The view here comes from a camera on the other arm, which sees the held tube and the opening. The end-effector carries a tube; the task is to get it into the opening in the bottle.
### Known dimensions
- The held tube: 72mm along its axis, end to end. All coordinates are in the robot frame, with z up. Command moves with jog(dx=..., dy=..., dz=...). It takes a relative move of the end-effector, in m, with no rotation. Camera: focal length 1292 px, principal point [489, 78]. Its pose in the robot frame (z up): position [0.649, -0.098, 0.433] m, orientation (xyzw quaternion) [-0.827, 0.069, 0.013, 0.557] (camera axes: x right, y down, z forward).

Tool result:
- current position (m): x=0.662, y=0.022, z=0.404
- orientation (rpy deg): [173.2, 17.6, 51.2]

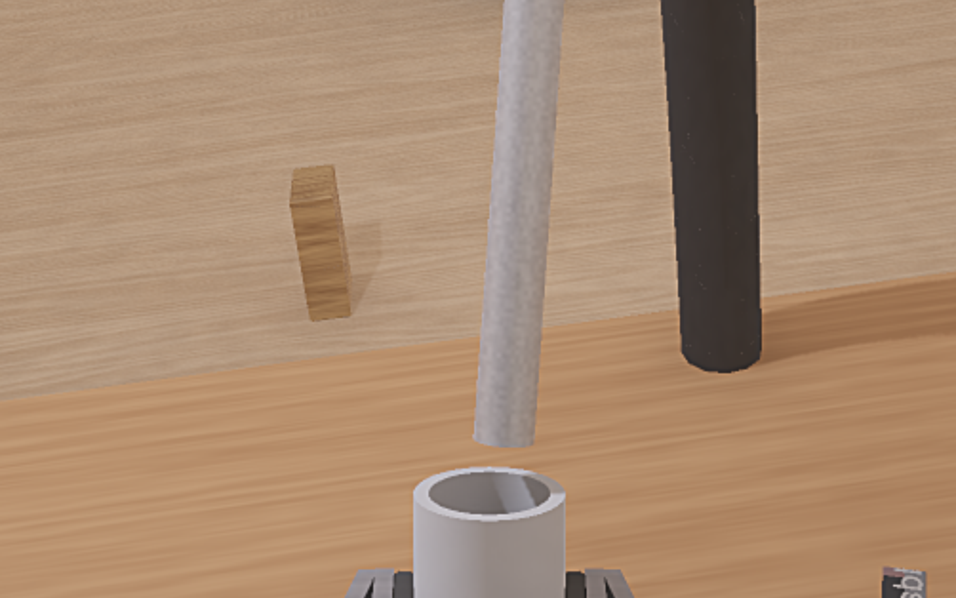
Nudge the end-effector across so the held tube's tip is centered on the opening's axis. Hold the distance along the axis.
jog(dx=-0.001, dy=-0.002, dz=0.001)

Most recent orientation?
[173.2, 17.6, 51.2]
